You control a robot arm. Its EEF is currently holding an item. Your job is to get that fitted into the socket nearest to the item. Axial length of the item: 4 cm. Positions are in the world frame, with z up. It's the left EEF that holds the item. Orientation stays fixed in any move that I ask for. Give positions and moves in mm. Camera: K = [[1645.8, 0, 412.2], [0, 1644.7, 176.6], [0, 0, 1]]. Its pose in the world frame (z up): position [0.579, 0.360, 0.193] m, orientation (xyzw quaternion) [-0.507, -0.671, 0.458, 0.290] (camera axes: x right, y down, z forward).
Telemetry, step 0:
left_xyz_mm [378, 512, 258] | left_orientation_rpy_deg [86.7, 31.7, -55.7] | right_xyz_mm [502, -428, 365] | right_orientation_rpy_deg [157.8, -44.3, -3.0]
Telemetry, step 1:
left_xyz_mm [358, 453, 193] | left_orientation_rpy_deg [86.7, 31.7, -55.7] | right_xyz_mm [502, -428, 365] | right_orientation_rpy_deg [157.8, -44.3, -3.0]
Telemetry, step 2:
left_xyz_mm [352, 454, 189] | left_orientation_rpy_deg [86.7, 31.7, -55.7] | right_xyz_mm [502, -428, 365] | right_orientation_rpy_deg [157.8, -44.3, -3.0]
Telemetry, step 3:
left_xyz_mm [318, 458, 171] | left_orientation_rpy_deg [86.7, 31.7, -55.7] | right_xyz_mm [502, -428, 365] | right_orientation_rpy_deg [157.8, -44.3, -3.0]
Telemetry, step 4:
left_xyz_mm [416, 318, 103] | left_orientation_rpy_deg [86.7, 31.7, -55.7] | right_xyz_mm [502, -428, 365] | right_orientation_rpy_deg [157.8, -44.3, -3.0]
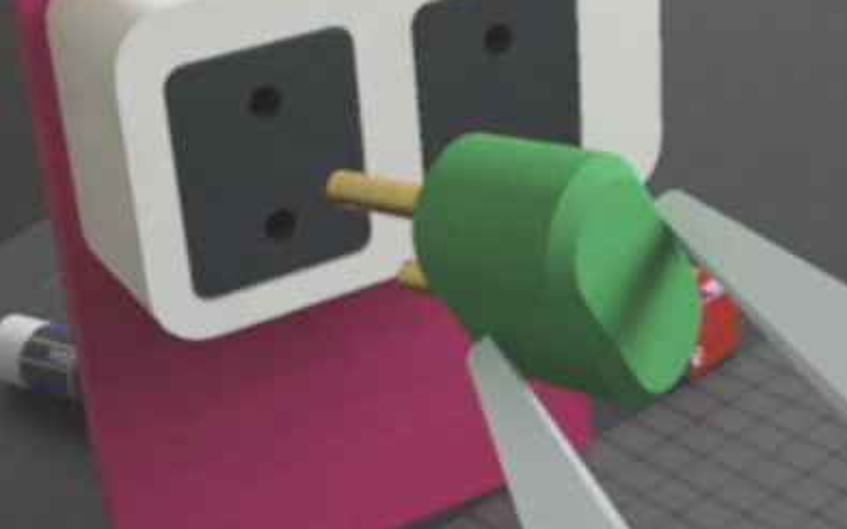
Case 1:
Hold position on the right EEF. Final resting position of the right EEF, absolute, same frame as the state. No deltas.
[502, -428, 365]
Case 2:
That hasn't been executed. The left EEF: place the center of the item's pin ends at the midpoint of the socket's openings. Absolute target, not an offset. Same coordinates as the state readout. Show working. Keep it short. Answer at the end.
Now at [416, 318, 103]
Move by [-19, -22, -1]
x: 416 - 19 = 397
y: 318 - 22 = 296
z: 103 - 1 = 102
=> [397, 296, 102]
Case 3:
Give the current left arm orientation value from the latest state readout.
[86.7, 31.7, -55.7]
